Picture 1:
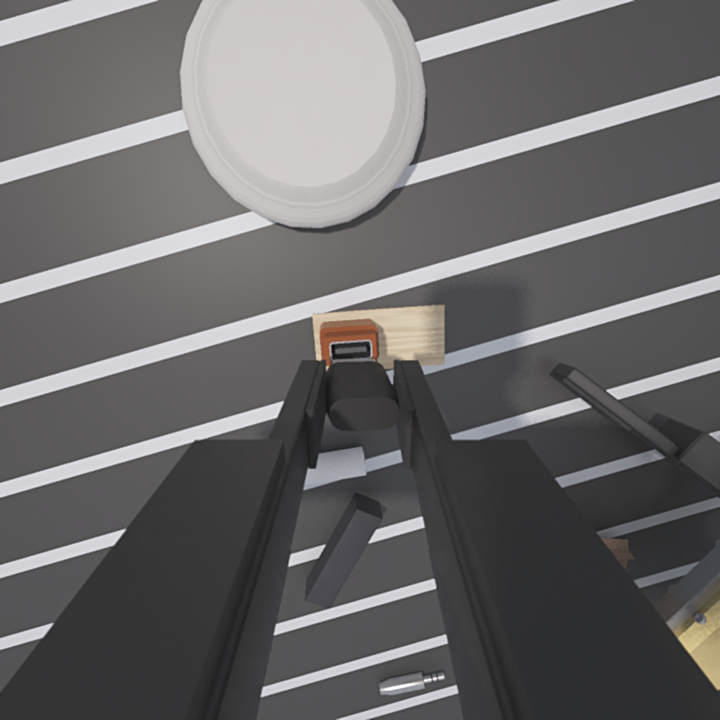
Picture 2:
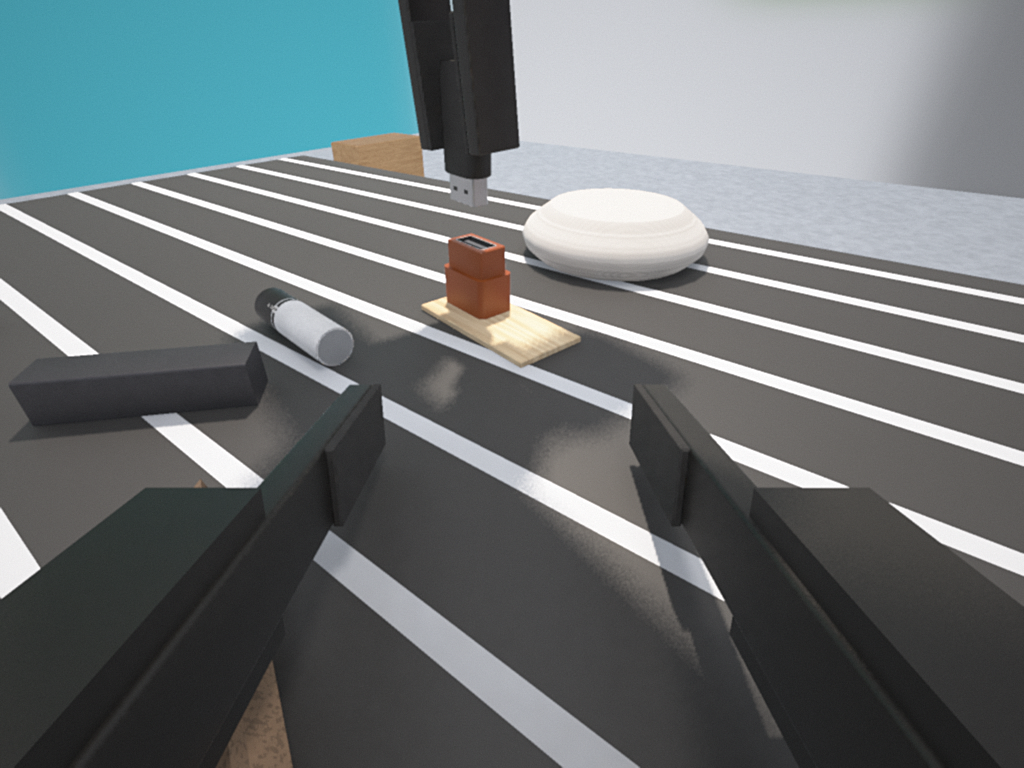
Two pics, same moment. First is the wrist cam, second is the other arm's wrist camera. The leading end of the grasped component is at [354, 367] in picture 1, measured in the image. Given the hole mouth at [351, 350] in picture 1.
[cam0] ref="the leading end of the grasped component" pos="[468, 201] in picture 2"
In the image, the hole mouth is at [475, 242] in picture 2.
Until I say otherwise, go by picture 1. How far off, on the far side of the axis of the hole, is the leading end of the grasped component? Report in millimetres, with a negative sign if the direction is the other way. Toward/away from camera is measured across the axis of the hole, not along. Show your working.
Picture 1: tip at [354, 367], hole at [351, 350]
Picture 2: tip at [468, 201], hole at [475, 242]
Let g be the gap along the axis, d the offset away from picture 1's camera, and s the offset to the right in picture 1
s ≈ -0.3 mm
In picture 1 it looks 6.6 mm out along the axis: 0.25 g + 0.97 d = 6.6
In picture 2 it looks 14.7 mm out along the axis: 0.95 g - 0.22 d - 0.22 s = 14.7
Solving: g = 16.0 mm, d = 2.7 mm
So: 2.7
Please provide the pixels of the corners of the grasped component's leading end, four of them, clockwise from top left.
[332, 359], [375, 358], [375, 375], [333, 376]
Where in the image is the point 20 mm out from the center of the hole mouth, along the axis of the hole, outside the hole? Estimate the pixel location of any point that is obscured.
[354, 363]
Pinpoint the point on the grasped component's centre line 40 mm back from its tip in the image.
[362, 407]
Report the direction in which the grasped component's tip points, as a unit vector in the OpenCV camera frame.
[-0.08, -0.27, 0.96]
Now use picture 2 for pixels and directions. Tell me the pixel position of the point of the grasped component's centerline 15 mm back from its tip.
[467, 158]
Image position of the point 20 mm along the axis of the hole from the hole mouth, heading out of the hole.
[474, 189]
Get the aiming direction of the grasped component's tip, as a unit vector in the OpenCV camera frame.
[0.00, 0.84, 0.54]
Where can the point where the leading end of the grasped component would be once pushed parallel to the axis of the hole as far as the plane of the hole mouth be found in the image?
[470, 243]
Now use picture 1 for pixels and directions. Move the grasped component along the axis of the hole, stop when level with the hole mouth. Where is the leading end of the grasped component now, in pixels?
[351, 356]
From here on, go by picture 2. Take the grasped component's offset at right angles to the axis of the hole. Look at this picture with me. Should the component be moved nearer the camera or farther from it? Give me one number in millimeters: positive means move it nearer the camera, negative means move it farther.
-1.7 mm
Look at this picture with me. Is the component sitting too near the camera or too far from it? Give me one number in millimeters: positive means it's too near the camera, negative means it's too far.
+1.7 mm
